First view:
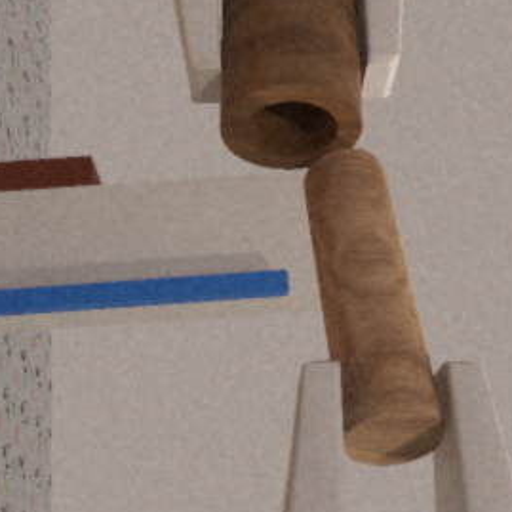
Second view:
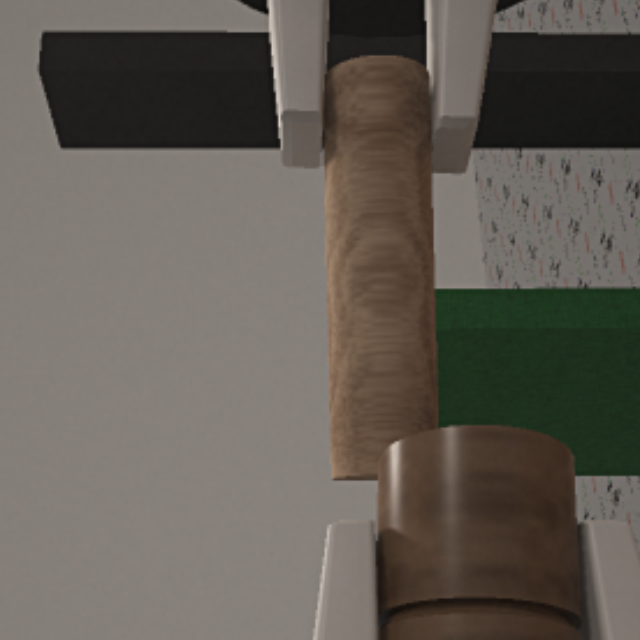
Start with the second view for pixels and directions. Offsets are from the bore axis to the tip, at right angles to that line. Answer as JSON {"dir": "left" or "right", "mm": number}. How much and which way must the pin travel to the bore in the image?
{"dir": "right", "mm": 10}

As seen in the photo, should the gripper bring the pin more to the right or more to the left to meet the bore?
It should bring it more to the right.

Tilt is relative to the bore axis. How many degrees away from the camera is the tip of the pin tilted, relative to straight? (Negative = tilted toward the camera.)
19°

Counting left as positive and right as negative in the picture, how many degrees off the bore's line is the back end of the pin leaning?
2°

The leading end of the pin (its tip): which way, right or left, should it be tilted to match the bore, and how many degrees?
Left, 2°

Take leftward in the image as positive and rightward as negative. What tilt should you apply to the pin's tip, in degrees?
2°

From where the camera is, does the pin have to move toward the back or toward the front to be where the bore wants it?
front

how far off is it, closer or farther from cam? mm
farther, 9 mm
